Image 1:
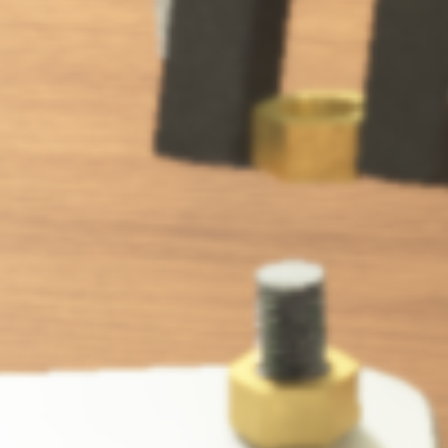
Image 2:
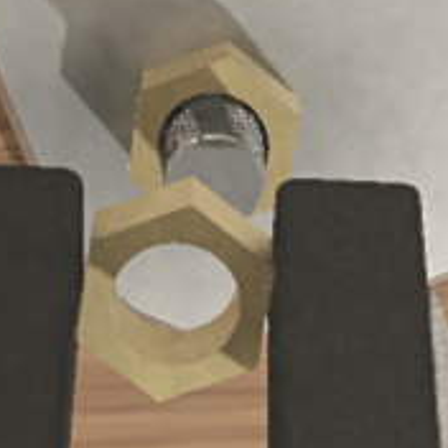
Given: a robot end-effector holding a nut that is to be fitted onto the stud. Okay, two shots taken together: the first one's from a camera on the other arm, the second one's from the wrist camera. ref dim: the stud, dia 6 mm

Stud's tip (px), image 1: [290, 273]
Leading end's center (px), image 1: [321, 168]
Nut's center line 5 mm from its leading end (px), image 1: [320, 108]
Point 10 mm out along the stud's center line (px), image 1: [286, 156]
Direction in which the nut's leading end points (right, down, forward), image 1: [0.01, 0.99, 0.16]
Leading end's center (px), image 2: [176, 271]
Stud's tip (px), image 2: [214, 184]
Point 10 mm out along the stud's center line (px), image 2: [215, 236]
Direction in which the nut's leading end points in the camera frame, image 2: [-0.03, -0.42, 0.91]
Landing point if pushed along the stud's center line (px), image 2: [177, 226]
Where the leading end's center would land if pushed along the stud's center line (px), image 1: [324, 265]
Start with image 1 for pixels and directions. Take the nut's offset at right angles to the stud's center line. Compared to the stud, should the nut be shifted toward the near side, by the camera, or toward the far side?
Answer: Toward the near side, 2 mm.
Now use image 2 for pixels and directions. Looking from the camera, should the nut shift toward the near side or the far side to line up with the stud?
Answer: Near side
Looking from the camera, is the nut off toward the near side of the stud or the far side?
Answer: Far side
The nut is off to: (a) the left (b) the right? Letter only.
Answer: a
